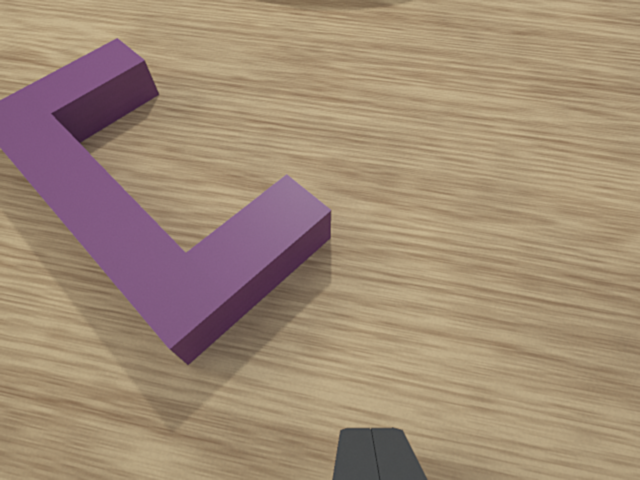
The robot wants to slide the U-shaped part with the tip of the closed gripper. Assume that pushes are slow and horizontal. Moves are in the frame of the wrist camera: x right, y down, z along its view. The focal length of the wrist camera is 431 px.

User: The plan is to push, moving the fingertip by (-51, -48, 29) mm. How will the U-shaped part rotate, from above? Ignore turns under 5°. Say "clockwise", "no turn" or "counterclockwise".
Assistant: no turn

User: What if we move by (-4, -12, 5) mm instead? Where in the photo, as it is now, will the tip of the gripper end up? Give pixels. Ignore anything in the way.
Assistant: (351, 379)

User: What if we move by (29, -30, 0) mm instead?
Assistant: (494, 309)
